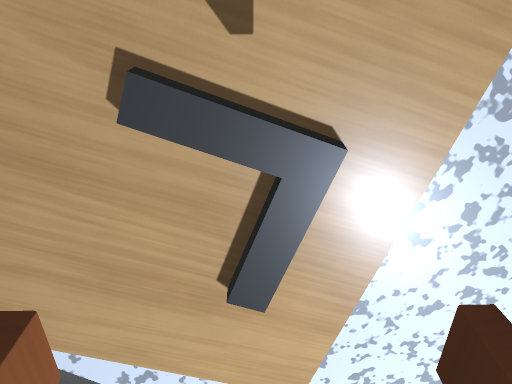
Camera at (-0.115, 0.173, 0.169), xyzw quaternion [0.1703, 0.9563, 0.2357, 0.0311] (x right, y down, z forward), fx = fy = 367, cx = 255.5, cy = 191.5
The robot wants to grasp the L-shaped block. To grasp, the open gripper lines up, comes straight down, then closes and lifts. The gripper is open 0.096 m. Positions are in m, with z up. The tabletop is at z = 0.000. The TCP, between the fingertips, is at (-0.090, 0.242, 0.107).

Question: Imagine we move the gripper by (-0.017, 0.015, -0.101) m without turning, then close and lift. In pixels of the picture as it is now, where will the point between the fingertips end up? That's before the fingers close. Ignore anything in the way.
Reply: (290, 186)

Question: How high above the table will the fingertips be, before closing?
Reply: 0.006 m

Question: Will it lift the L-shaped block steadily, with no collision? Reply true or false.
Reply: true
